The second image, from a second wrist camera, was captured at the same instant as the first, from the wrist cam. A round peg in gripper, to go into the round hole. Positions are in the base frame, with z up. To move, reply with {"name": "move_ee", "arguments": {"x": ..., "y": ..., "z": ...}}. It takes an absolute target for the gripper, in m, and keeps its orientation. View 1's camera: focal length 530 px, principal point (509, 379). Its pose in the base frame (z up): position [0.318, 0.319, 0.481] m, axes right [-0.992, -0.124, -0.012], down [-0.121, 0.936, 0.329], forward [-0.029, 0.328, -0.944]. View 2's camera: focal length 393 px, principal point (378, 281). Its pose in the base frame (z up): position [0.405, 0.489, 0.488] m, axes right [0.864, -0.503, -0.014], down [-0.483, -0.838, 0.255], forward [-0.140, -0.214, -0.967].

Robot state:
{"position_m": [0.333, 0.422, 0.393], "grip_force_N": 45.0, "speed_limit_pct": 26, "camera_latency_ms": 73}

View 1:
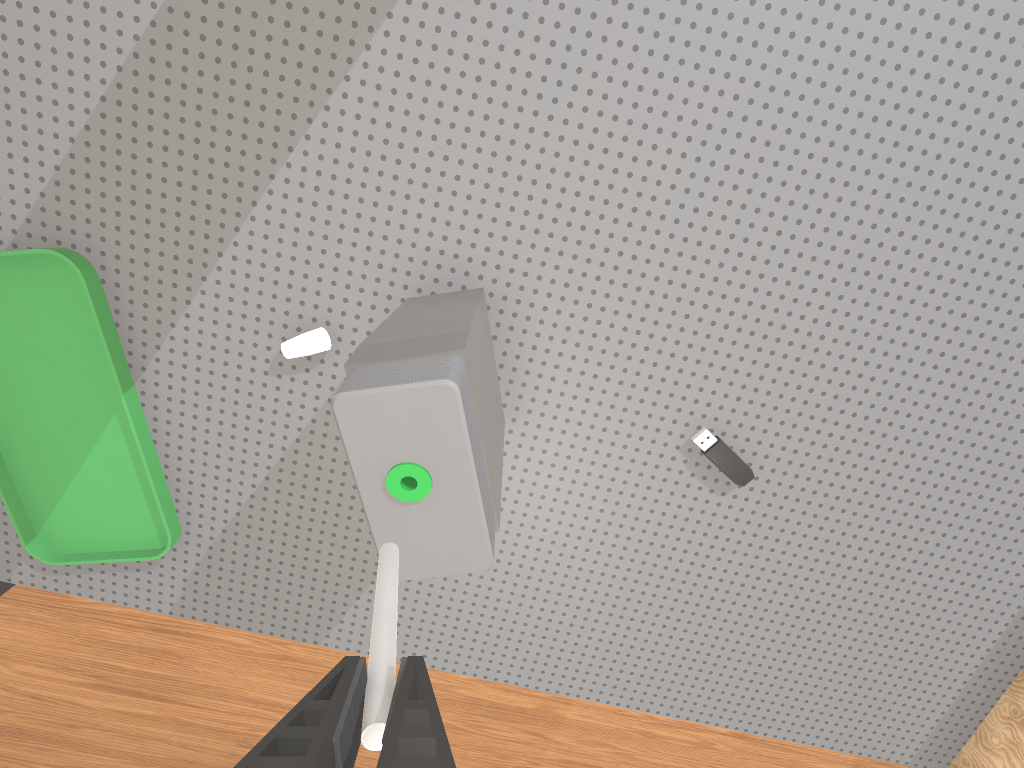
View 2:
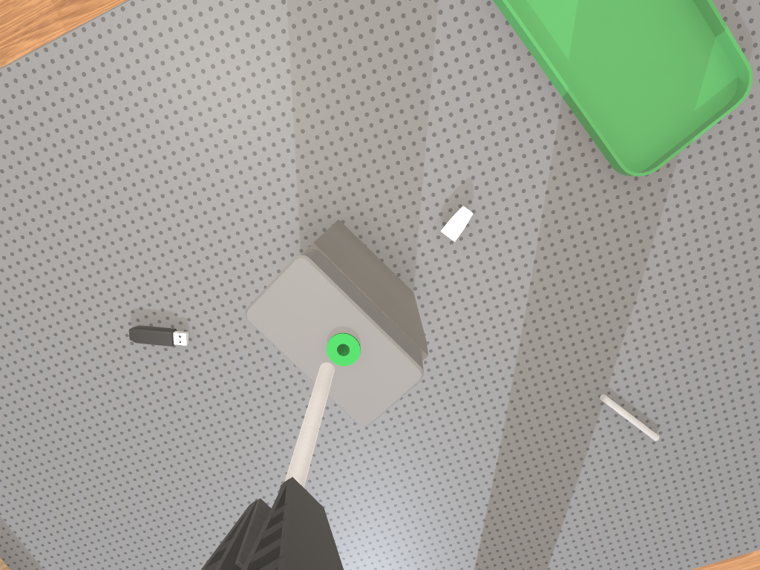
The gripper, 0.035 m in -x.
{"name": "move_ee", "arguments": {"x": 0.298, "y": 0.422, "z": 0.393}}
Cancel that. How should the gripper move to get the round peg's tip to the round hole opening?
{"name": "move_ee", "arguments": {"x": 0.333, "y": 0.415, "z": 0.362}}
